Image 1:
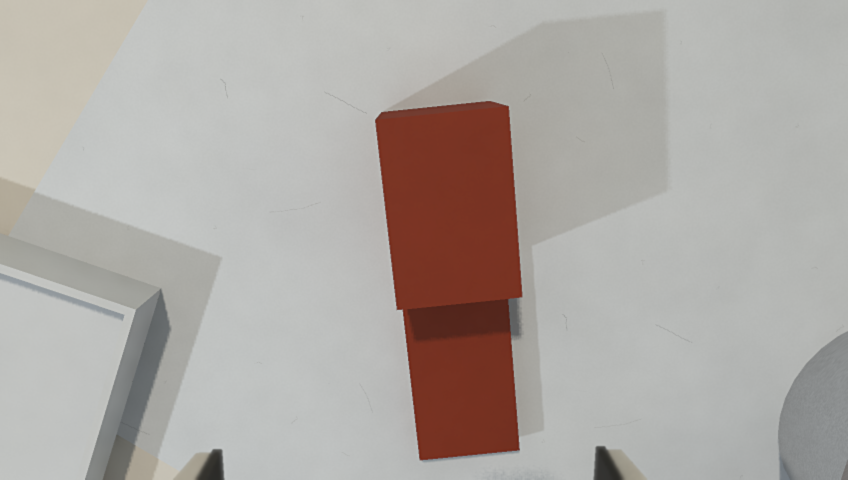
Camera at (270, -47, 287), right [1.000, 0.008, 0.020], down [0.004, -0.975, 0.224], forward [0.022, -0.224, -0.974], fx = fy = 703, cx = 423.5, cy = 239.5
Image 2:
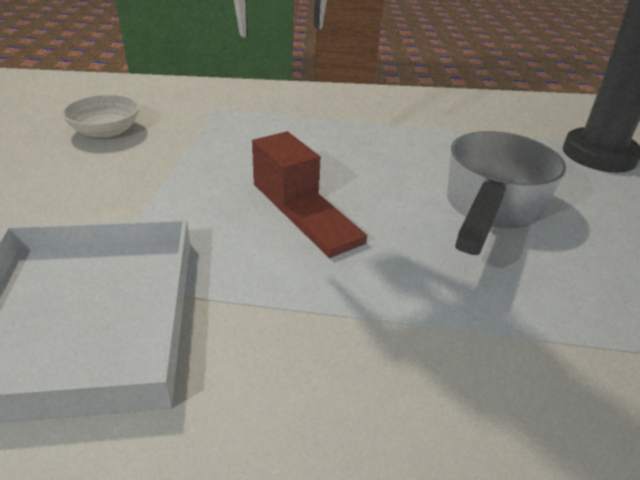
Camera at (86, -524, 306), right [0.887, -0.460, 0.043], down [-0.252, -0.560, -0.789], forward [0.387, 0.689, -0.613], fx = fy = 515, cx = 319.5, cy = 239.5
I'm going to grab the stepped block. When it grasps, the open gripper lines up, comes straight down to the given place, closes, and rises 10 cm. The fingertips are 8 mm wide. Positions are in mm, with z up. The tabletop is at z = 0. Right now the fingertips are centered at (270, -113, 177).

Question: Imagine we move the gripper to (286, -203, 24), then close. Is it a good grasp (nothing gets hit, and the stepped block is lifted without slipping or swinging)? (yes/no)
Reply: no
